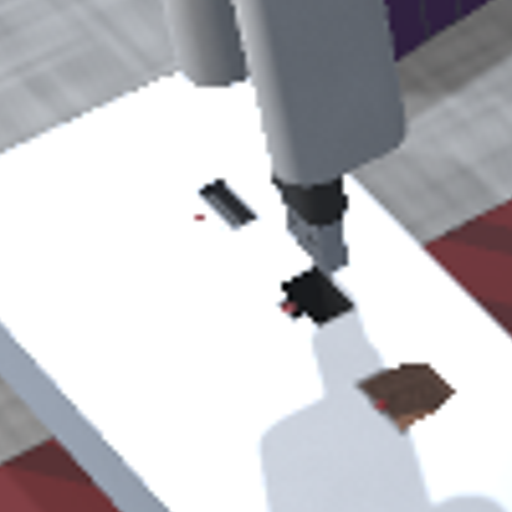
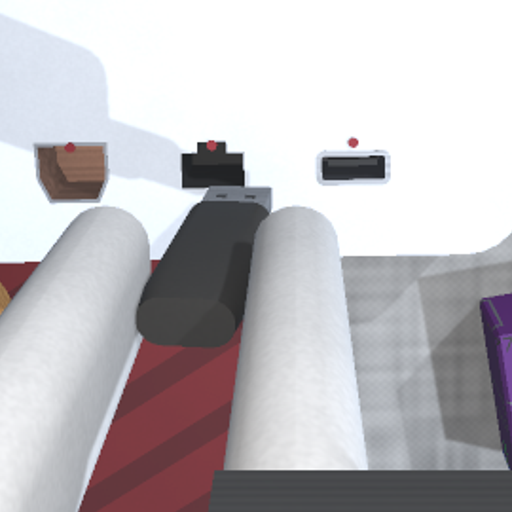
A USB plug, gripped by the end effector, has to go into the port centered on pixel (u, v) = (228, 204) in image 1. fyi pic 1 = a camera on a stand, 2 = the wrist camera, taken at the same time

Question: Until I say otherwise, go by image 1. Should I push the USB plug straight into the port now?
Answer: Not yet. Tilt the USB plug's tail end 2° to the left and 5° away from the viewer, pivoting on its leading end. Shift the USB plug 12.3 mm to the left and 18.5 mm away from the viewer. Then slide it straight in.
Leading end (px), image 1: [318, 248]
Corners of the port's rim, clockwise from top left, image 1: [195, 190], [221, 178], [260, 218], [234, 230]
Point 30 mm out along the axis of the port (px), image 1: [195, 62]
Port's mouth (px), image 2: [353, 167]
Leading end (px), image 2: [241, 197]
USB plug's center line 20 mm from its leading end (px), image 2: [222, 239]
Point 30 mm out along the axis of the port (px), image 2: [367, 227]
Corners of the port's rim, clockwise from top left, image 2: [321, 156], [384, 155], [384, 179], [321, 180]
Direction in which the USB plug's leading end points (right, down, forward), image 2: [0.09, -0.21, 0.97]
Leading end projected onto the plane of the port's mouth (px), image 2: [242, 190]
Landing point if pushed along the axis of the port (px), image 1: [322, 265]
